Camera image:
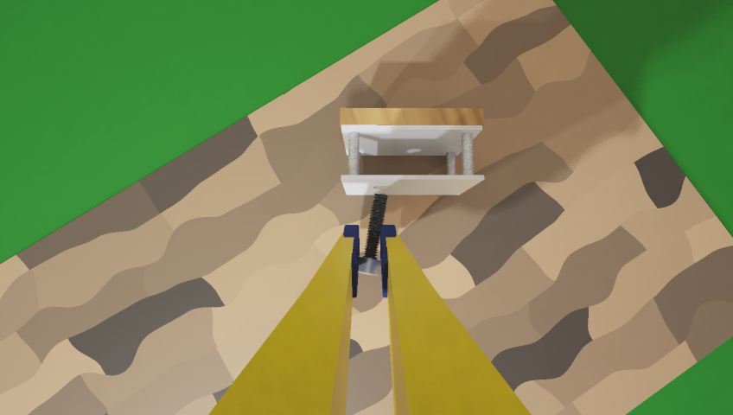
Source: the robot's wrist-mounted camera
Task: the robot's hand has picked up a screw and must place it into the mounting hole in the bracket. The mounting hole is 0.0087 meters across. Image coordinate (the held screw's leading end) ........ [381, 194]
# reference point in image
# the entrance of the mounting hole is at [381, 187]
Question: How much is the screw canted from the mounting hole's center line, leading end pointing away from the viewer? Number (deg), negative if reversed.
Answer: +2

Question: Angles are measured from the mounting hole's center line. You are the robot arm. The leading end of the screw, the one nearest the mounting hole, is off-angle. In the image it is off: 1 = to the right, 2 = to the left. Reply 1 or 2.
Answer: 1

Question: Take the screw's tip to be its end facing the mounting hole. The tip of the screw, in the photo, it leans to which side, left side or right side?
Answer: right

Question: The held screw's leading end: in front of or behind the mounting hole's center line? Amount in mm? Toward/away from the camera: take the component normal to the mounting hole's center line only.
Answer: Hard to tell from this view: probably between 4.0 mm in front and 8.0 mm behind. A closer look or another angle would help.

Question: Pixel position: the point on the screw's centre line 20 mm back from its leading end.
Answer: [374, 233]

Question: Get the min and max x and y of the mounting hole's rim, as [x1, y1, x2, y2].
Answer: [373, 185, 390, 189]

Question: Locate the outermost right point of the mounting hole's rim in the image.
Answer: [390, 187]

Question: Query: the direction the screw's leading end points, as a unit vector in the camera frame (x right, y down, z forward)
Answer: [0.18, -0.97, 0.14]

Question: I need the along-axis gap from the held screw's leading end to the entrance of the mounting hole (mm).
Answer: 3.1

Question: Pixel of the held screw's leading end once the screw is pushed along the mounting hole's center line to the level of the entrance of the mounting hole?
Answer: [381, 188]

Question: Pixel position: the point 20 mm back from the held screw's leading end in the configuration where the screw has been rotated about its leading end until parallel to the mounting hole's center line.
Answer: [381, 233]

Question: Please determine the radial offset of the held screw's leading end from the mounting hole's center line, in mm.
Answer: 2.3
